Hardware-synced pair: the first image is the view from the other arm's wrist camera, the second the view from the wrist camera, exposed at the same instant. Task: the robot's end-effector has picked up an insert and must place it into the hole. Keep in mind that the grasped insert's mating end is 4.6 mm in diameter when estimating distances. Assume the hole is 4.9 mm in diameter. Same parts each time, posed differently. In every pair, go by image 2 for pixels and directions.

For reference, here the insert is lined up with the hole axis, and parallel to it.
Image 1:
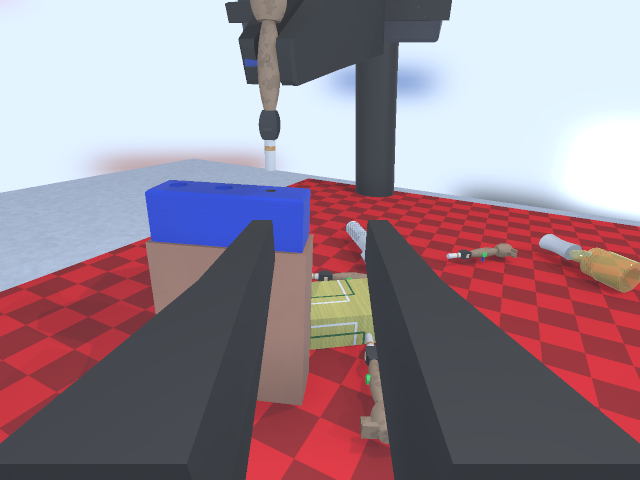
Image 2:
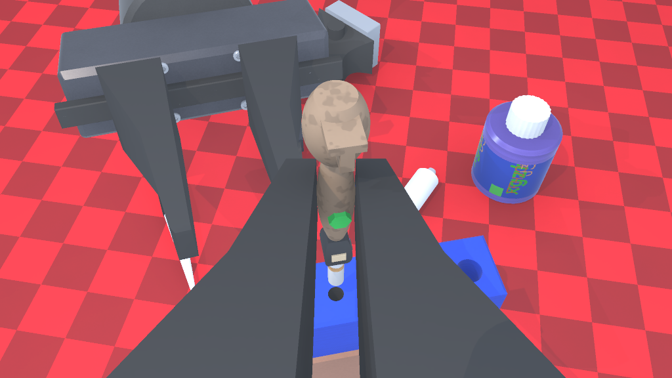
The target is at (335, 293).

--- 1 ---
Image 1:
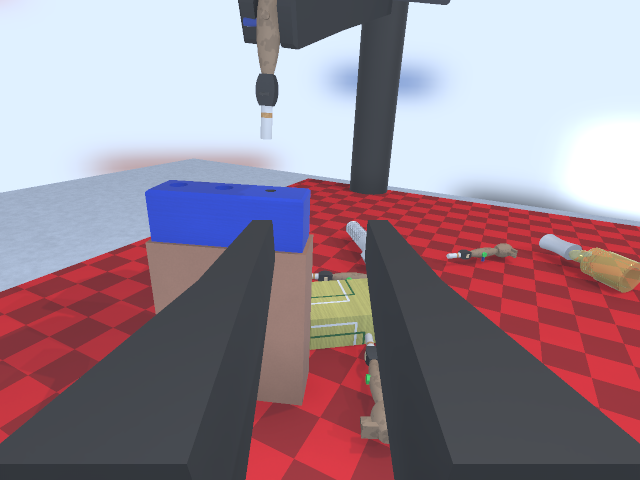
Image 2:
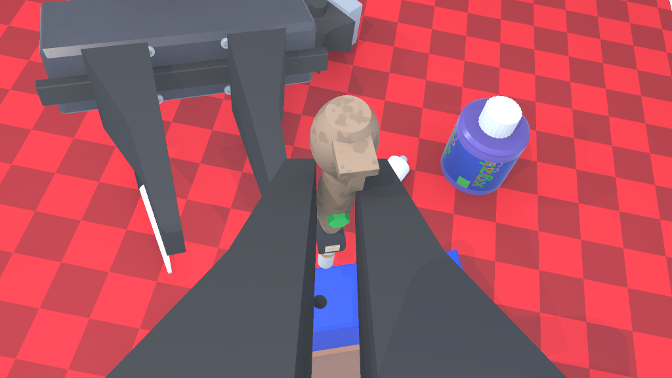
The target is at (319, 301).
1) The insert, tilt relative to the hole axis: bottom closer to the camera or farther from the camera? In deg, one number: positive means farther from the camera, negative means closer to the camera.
2

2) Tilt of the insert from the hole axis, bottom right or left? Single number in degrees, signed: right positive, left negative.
1

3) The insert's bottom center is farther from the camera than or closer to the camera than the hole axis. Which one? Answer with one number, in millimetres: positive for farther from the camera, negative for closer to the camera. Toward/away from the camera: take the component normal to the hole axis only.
4

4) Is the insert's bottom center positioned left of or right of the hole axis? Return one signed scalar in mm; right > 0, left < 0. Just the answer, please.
-1

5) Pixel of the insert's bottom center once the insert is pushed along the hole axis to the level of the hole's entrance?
(319, 290)

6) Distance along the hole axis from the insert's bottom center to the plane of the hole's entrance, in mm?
23 mm

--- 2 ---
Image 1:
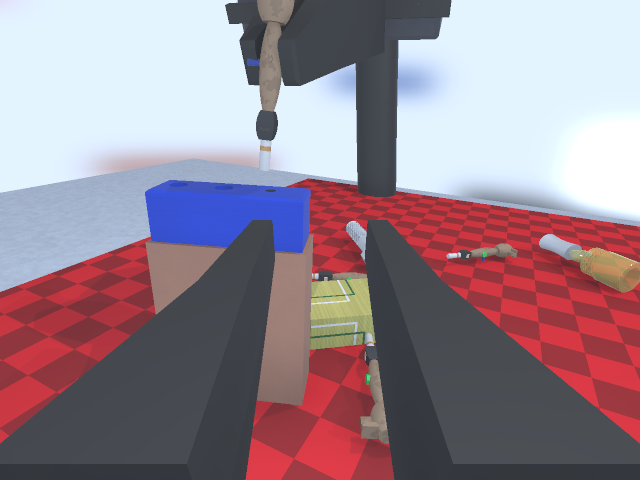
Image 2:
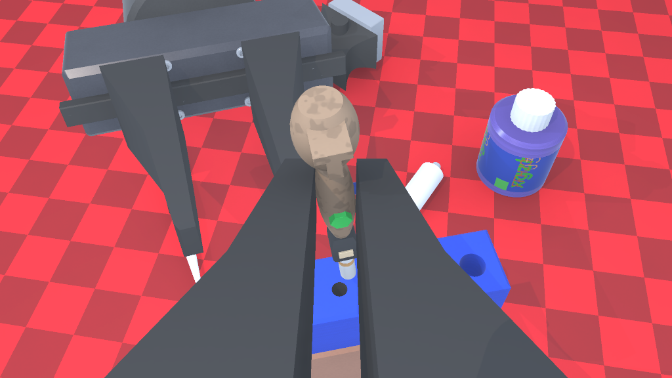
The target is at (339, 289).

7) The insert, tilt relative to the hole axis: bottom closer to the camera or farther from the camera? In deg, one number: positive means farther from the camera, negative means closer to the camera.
2

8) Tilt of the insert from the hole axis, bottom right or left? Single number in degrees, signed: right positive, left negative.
4

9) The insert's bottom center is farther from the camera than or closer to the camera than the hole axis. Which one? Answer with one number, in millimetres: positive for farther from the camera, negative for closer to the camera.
1

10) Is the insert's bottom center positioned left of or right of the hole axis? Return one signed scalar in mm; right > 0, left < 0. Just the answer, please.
3

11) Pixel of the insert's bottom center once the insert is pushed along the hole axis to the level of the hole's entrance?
(348, 287)

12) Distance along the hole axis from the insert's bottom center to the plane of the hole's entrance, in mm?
9 mm

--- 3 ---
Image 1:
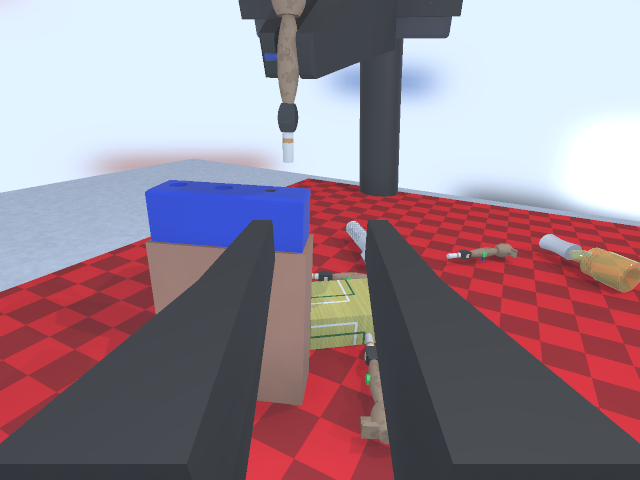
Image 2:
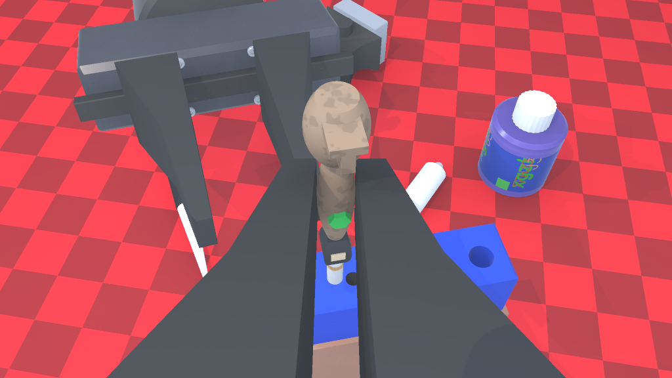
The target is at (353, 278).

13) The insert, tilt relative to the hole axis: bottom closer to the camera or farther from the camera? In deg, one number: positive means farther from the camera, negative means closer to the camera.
1

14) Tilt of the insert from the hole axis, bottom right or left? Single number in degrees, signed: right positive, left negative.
0

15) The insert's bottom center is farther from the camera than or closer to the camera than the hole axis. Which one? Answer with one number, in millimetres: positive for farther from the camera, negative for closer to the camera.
-6

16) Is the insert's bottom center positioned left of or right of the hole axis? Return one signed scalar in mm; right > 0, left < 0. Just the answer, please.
-6

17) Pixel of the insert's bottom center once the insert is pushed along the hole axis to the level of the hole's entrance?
(335, 296)

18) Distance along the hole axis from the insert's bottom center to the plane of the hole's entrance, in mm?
12 mm

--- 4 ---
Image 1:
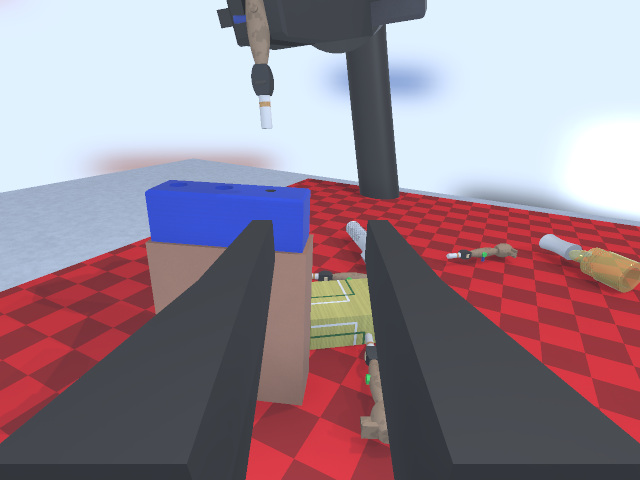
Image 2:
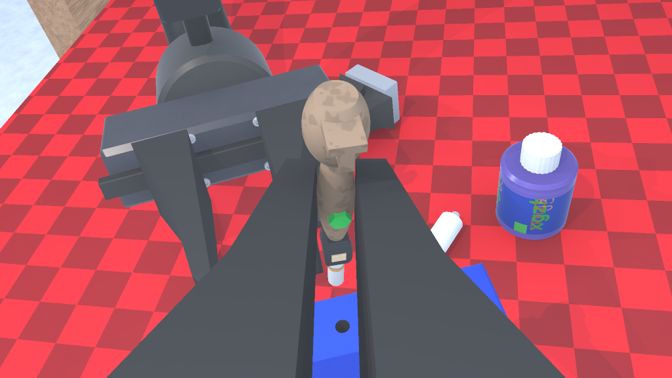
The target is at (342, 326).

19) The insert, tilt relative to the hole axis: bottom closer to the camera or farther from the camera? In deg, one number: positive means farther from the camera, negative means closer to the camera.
8

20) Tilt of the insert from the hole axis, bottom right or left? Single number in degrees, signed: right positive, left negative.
-6

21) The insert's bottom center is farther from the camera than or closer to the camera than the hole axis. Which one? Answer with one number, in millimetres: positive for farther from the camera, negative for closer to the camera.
0

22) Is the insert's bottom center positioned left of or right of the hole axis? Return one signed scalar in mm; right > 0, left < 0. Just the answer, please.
1

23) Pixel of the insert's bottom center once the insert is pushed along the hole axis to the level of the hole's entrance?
(346, 326)

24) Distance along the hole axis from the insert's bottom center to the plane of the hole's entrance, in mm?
27 mm
